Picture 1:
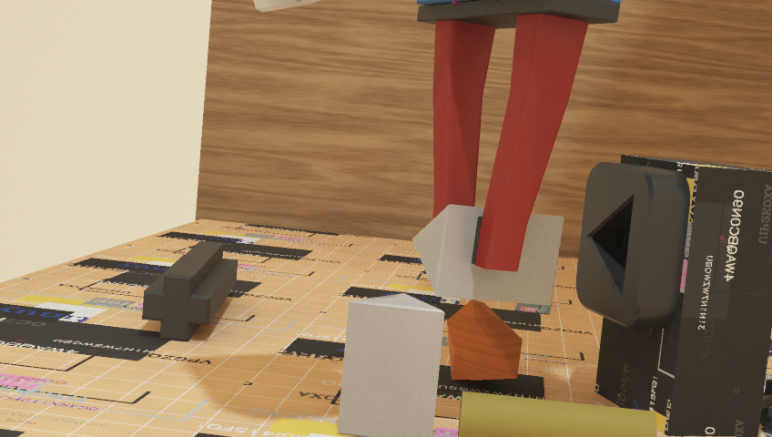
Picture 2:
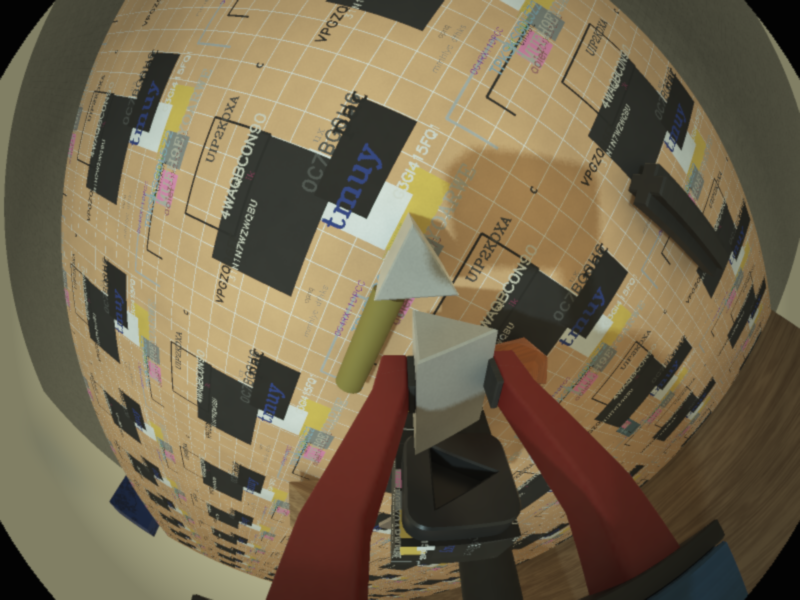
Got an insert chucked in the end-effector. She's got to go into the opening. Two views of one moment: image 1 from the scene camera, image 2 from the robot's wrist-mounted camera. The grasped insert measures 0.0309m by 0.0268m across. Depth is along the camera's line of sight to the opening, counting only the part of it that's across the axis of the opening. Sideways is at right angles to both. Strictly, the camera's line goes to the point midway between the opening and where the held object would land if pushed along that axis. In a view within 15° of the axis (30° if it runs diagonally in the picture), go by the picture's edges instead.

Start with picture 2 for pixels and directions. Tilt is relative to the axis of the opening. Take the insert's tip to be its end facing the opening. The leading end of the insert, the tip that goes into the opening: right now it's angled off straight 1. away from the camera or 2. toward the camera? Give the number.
1
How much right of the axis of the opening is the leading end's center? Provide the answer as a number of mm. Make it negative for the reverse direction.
-14.8
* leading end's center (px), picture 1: (546, 257)
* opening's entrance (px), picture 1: (613, 244)
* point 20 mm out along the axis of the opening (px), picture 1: (563, 241)
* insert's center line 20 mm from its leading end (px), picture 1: (495, 252)
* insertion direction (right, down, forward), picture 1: [0.96, 0.06, 0.27]
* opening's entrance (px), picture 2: (454, 473)
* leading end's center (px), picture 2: (435, 423)
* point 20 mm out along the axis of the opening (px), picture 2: (464, 449)
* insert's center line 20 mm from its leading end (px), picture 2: (439, 388)
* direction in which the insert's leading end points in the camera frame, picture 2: [0.02, 0.90, 0.43]
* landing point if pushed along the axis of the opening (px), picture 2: (424, 467)
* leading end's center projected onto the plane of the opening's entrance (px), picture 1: (629, 261)
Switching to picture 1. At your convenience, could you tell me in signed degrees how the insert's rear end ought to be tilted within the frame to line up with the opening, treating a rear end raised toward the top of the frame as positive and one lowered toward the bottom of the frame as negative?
-2°
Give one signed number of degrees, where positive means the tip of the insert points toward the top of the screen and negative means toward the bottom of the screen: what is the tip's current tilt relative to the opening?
-2
